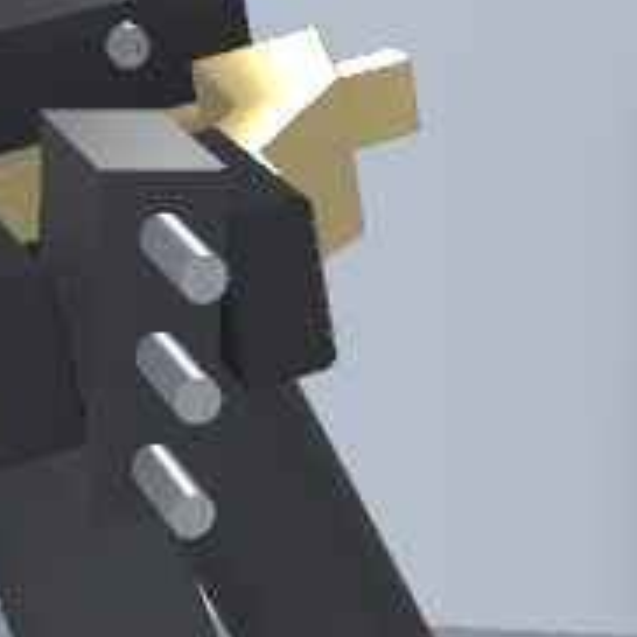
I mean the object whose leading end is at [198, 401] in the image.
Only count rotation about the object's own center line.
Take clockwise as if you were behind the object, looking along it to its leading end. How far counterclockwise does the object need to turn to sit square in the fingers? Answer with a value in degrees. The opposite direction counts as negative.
-14
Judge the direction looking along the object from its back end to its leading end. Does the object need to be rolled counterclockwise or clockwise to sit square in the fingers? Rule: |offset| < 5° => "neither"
clockwise
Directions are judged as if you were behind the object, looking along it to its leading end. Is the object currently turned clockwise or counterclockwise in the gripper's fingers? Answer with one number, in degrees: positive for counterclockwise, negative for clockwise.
14
